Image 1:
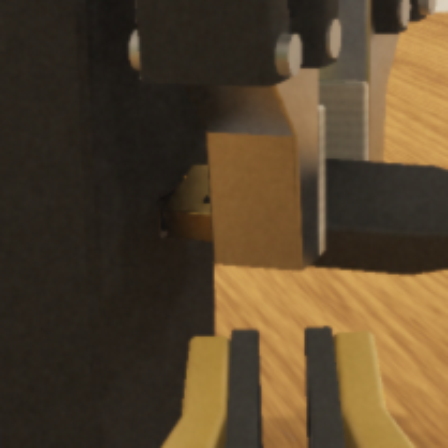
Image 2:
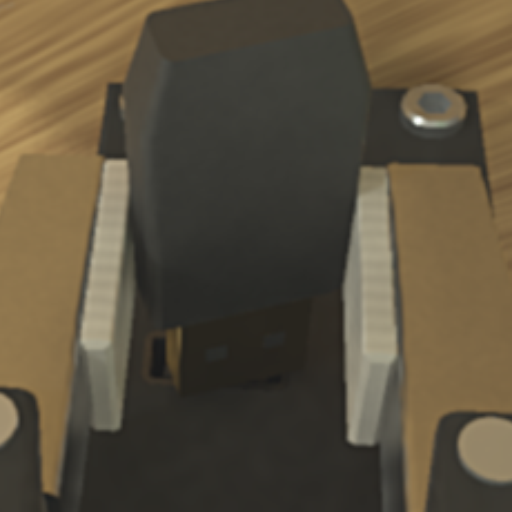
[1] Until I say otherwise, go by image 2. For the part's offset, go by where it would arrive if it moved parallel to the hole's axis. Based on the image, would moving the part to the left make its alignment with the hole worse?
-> No

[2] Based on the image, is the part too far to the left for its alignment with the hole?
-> No

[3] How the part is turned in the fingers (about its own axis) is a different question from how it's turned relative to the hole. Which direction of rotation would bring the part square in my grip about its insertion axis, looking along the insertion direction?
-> Clockwise

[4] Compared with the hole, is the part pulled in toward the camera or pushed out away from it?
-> Pulled in

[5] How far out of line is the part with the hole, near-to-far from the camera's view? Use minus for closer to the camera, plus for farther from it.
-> -1.2 mm

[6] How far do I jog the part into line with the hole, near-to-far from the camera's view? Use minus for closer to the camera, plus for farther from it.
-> +1.2 mm

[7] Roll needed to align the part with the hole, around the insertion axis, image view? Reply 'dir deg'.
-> cw 20
